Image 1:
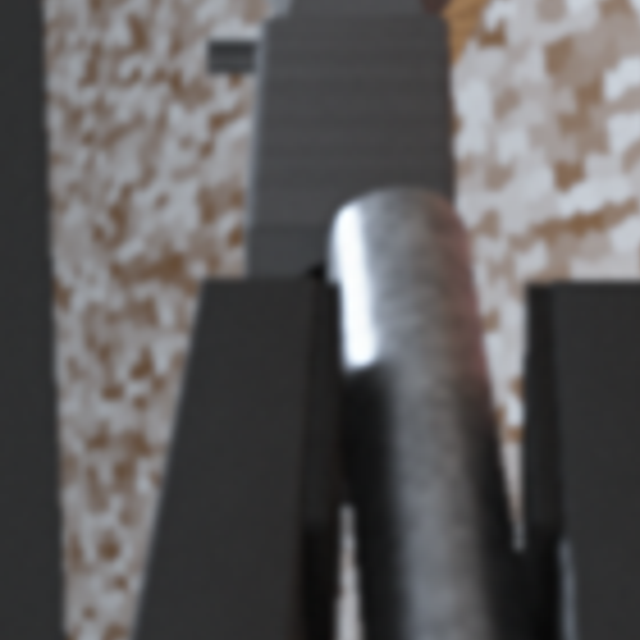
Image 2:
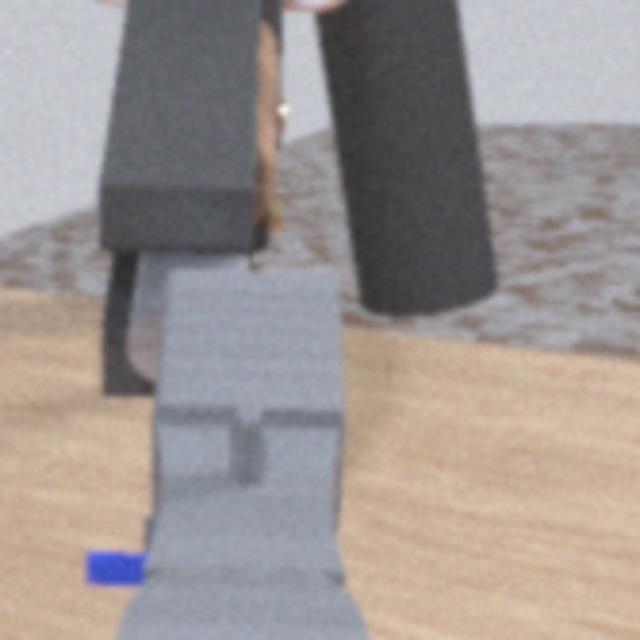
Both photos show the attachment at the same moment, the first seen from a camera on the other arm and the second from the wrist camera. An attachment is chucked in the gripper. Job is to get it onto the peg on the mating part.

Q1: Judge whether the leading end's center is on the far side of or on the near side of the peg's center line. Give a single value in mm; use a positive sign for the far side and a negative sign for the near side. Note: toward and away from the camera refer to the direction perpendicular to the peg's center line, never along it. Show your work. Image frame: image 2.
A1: Image 2: leading end at [251, 329], peg at [186, 347]
Image 1: leading end at [351, 332], peg at [399, 264]
Let g be the gap along the axis, d the offset away from image 2's camera, and s the offset to the right in image 2
s ≈ 5.9 mm
In image 2 it looks -2.2 mm out along the axis: 0.49 g + 0.87 d - 0.03 s = -2.2
In image 1 it looks -3.5 mm out along the axis: 0.65 g - 0.05 d - 0.76 s = -3.5
Solving: g = 1.3 mm, d = -3.0 mm
So: -3.0
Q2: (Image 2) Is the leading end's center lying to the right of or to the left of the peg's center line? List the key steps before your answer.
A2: Leading end at [251, 329], peg at [186, 347]
Gap along the axis ≈ 1.3 mm
Pushed straight on, it lands at [251, 322]
Its miss has a component of 63.2 px right
Scale that way ≈ 10.77 px/mm
Offset = 63.2 / 10.77 = 5.9 mm
So: Right
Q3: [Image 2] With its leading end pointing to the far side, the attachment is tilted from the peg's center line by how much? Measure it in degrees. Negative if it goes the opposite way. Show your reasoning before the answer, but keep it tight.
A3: If it were straight, the attachment would be seen about 29° from end-on
It's seen about 33° from end-on
Its rear end leans 33 - 29 = 4° to the far side, so its leading end points to the near side
So: -4
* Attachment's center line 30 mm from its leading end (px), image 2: [245, 539]
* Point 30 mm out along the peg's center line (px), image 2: [169, 533]
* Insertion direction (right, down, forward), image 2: [0.01, -0.40, 0.92]
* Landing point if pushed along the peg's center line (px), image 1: [352, 347]
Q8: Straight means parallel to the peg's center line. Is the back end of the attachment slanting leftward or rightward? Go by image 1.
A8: It slants rightward.
